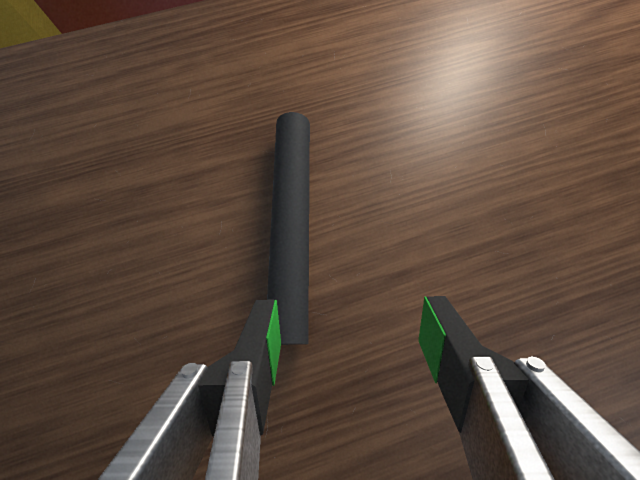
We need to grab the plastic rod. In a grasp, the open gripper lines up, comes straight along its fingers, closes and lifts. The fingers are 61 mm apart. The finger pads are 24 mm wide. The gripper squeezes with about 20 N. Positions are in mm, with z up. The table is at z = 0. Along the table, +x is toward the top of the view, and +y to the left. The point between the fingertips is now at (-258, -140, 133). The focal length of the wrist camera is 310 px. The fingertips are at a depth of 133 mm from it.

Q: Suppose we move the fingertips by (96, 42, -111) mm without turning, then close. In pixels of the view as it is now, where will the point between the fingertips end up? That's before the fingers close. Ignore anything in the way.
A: (288, 220)

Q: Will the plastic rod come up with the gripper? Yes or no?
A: Yes
